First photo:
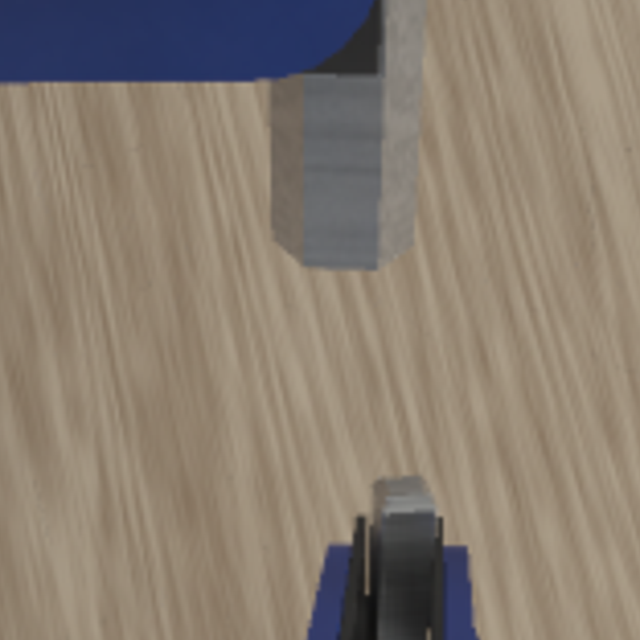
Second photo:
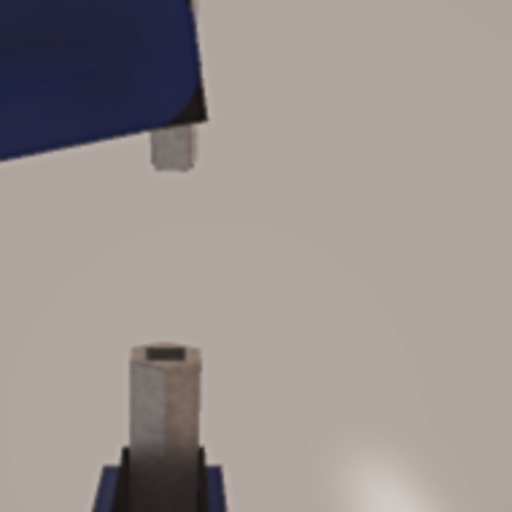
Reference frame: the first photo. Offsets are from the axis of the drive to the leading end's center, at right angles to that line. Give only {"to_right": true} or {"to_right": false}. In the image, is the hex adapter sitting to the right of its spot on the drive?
{"to_right": false}
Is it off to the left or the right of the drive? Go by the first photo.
left
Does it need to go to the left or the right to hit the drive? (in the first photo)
right
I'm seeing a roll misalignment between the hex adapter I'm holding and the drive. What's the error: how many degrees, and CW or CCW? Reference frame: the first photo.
11° CW
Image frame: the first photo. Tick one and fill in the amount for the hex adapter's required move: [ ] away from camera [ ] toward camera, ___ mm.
Away from camera, 1.4 mm
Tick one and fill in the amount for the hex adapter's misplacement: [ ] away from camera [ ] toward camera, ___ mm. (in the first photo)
Toward camera, 1.4 mm
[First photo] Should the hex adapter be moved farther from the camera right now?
Yes
